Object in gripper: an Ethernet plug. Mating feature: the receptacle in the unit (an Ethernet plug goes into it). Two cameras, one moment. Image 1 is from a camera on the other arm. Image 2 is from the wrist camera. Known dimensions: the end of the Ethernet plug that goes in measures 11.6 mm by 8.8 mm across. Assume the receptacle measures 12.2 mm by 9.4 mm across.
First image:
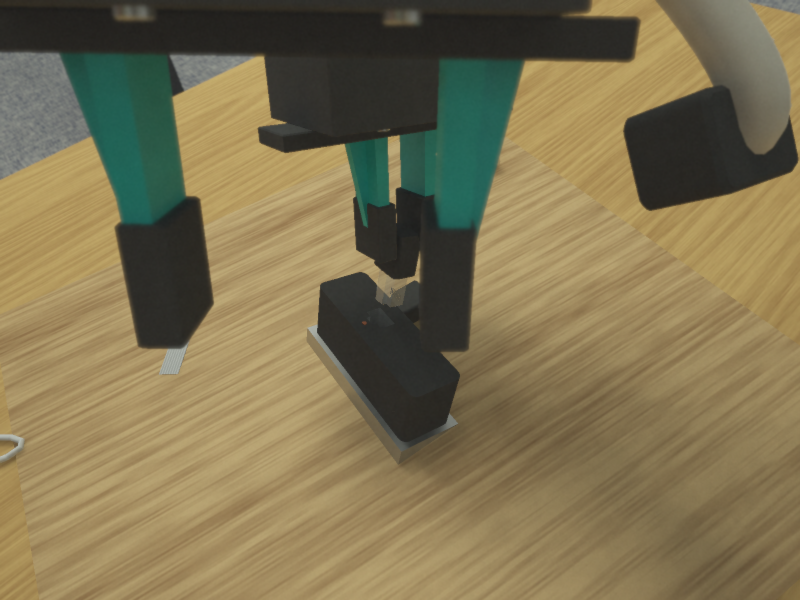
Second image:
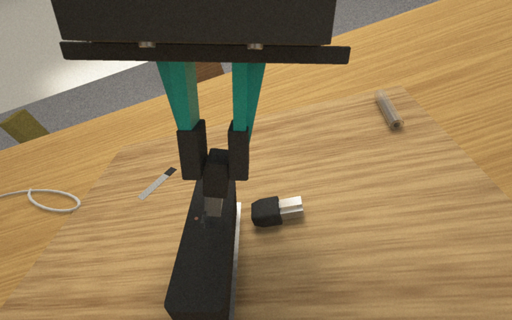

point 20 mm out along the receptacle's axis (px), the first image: (386, 282)
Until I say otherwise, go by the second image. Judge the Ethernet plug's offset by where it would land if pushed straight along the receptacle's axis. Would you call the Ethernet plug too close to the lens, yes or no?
Yes
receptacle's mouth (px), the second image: (211, 218)
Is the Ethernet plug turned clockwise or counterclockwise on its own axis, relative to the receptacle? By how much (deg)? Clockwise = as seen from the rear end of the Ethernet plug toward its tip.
0°
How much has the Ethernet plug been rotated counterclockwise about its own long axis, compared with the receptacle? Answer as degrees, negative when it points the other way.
0
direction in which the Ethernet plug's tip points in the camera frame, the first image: [-0.17, 0.86, 0.48]
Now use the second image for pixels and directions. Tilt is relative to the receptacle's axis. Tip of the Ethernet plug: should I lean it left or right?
Right.
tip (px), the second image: (215, 208)
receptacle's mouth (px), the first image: (380, 317)
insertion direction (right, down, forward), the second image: [-0.02, 0.76, 0.65]
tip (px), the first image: (388, 300)
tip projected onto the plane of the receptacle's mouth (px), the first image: (386, 316)
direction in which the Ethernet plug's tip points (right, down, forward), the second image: [-0.14, 0.83, 0.55]
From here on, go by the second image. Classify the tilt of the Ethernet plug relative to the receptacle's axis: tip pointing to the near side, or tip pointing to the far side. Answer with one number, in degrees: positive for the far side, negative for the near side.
-5
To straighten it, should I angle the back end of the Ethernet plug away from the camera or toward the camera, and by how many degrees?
Toward the camera, 5 degrees
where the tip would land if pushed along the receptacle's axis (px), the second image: (217, 219)
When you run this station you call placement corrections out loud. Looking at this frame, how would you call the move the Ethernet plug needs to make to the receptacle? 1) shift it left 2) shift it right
1
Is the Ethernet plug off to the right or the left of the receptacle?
It's off to the right.
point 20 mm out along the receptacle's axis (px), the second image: (207, 195)
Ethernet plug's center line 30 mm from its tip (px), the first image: (399, 238)
